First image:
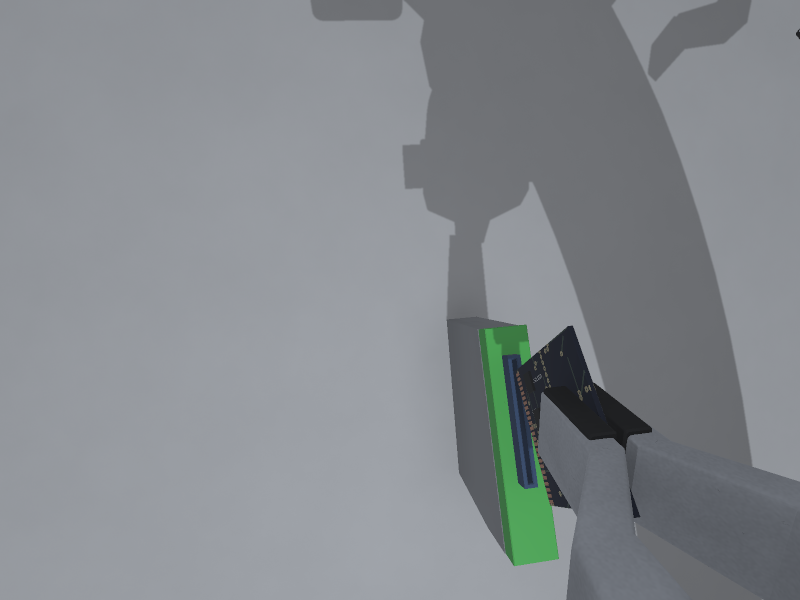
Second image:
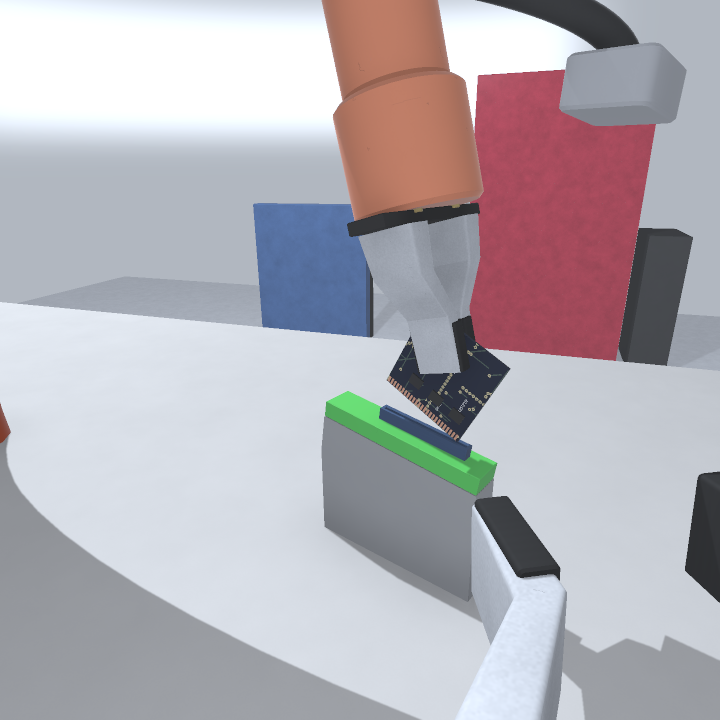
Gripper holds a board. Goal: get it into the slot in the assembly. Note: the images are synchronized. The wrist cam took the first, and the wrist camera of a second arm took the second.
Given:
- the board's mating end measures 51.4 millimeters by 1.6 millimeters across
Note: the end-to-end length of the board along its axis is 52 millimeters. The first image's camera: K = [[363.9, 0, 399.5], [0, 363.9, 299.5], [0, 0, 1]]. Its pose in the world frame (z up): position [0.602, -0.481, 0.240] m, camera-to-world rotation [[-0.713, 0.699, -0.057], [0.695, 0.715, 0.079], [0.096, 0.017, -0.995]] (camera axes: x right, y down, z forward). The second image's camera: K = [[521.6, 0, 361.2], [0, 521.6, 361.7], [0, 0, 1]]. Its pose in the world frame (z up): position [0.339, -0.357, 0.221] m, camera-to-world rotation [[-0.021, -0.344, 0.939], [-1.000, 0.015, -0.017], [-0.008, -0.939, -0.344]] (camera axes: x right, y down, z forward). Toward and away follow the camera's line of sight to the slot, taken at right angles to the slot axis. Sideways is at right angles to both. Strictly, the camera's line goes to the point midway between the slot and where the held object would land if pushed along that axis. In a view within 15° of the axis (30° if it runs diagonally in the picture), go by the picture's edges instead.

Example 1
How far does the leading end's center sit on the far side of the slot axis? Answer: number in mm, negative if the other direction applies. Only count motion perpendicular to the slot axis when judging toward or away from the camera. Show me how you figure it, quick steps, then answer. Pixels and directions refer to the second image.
The second image: leading end at (421, 409), slot at (424, 425)
The first image: leading end at (533, 433), slot at (522, 420)
Let g be the gap along the axis, d the offset away from the second image's camera, and s the offset to the right in the second image
s ≈ -3.1 mm
In the second image it looks 8.1 mm out along the axis: 0.86 g + 0.51 d = 8.1
In the first image it looks 2.9 mm across the axis (down is positive): 0.85 d - 0.53 s = 2.9
Solving: g = 8.5 mm, d = 1.5 mm
Answer: 1.5
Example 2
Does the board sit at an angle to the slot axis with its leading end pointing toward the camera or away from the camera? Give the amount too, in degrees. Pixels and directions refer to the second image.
Away, 8°
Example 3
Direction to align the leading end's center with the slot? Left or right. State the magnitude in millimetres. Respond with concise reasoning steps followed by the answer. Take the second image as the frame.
Leading end at (421, 409), slot at (424, 425)
Gap along the axis ≈ 8.6 mm
Pushed straight in, it lands at (418, 423)
Its miss has a component of 5.8 px left
Scale that way ≈ 1.85 px/mm
Offset = 5.8 / 1.85 = 3.1 mm
Answer: Right, 3.1 mm
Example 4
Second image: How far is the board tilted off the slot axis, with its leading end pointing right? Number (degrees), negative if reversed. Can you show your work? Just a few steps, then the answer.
Leading end at (421, 409)
50 mm back along its center line: (465, 338)
If it were straight, that would be at (436, 323)
The difference has a component of 30.9 px right
At about 2.06 px/mm, that's 30.9 / 2.06 = 15.0 mm
Its tail end leans asin(15.0 / 50) = 17° that way, so its leading end points left
Answer: -17
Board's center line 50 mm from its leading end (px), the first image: (596, 412)
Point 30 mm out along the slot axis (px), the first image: (558, 437)
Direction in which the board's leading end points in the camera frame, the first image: [-0.03, 0.45, 0.89]
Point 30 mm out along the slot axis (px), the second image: (433, 376)
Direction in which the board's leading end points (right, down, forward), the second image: [-0.36, 0.74, 0.57]
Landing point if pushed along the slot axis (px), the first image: (524, 428)
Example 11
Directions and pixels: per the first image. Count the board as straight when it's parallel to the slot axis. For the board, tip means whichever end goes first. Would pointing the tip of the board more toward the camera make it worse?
No
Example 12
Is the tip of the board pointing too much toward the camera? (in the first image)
No
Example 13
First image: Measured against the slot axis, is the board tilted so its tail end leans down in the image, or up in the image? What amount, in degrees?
Up, 16°
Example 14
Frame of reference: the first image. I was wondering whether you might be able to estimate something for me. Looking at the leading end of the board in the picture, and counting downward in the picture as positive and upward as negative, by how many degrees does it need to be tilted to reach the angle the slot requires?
-16°
